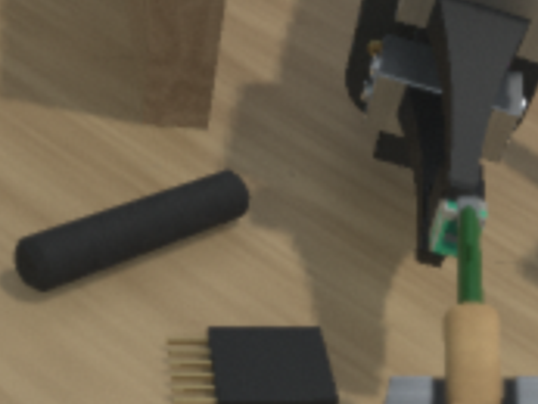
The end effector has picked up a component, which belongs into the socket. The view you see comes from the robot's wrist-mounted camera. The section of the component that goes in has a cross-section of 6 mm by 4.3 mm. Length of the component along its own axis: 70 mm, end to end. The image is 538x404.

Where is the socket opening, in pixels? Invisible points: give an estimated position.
(457, 235)
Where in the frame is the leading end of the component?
(468, 209)
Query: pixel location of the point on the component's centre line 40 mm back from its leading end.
(471, 353)
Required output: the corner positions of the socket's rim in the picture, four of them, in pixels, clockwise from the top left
(450, 217), (475, 224), (465, 253), (440, 246)
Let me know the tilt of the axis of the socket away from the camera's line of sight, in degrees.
31°
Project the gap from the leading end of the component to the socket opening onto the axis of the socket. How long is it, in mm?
2 mm
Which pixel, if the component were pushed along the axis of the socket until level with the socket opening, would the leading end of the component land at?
(467, 205)
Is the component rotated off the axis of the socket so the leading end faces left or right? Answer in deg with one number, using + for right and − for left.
1
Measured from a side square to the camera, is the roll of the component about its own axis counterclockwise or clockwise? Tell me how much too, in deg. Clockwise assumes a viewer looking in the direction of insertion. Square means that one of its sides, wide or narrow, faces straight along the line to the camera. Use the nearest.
Unclear from this view: probably between 12° clockwise and 15° counterclockwise. I'd look again from closer, or from another side.
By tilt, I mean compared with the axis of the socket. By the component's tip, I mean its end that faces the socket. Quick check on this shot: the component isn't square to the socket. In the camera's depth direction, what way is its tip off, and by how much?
Toward the camera, 5°
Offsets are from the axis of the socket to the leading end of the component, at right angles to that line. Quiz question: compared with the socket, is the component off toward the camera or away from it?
Toward it
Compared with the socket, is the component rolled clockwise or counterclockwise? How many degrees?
Can't tell exactly from this view: somewhere between 1° clockwise and 27° counterclockwise. A closer look or another angle would help.
